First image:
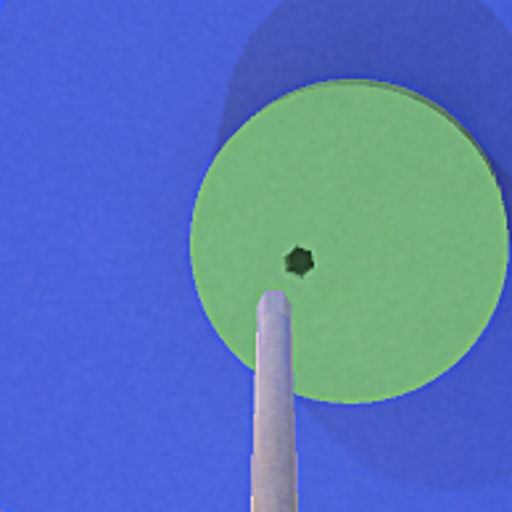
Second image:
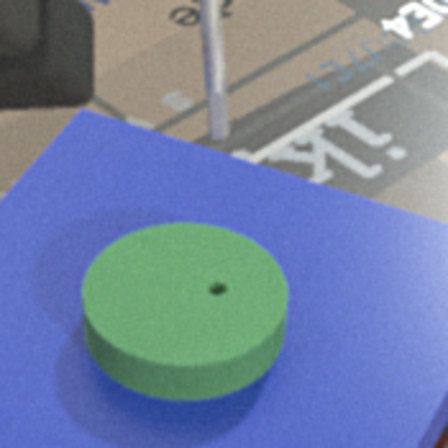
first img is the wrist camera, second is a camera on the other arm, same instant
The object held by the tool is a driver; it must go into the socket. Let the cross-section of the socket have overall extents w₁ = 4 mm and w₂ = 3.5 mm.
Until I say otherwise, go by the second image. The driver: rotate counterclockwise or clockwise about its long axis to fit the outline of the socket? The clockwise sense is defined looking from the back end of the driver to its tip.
Clockwise
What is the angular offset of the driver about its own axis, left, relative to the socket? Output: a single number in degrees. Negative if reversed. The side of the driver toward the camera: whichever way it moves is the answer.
-18.7
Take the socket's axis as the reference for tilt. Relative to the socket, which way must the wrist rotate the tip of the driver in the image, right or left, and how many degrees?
Left, 5.1 degrees
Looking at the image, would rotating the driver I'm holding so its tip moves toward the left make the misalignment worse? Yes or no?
No
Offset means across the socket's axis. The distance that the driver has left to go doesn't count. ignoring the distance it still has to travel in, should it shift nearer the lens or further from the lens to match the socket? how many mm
further from the lens, 2 mm
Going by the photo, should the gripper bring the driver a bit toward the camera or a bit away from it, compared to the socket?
A bit away from the camera, 2 mm.
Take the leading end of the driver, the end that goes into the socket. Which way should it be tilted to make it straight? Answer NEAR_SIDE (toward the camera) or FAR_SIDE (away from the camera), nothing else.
FAR_SIDE
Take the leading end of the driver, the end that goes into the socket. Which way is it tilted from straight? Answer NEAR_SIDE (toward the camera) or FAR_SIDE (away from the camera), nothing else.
NEAR_SIDE
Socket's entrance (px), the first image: [299, 261]
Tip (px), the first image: [274, 304]
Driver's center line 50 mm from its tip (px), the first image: [274, 455]
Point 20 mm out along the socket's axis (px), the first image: [285, 290]
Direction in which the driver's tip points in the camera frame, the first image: [0.00, -0.38, 0.92]
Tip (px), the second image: [219, 135]
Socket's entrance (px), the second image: [217, 287]
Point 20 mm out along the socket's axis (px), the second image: [219, 210]
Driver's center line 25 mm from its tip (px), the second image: [210, 10]
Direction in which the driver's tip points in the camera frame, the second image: [0.10, 0.72, 0.69]
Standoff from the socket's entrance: 39 mm
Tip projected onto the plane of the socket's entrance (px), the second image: [213, 294]
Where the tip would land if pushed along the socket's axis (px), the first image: [303, 246]
